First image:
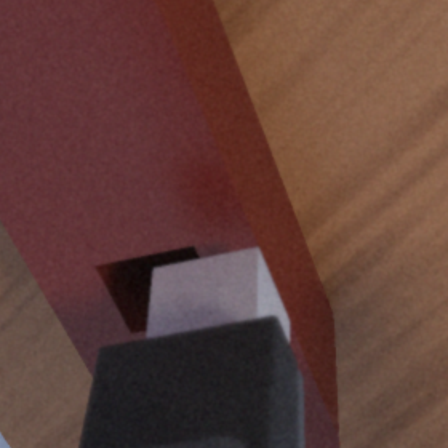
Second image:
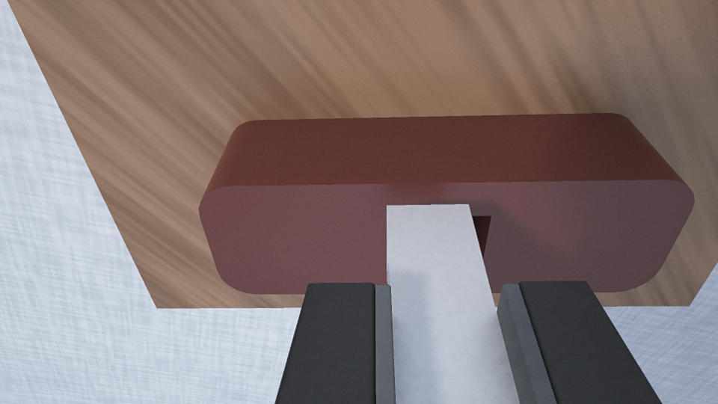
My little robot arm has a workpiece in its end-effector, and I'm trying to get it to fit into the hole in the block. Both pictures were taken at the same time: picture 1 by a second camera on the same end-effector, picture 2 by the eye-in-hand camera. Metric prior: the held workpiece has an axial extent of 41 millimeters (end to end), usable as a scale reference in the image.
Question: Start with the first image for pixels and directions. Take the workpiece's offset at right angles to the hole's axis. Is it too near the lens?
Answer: Yes
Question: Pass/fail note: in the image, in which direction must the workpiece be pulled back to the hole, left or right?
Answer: Left
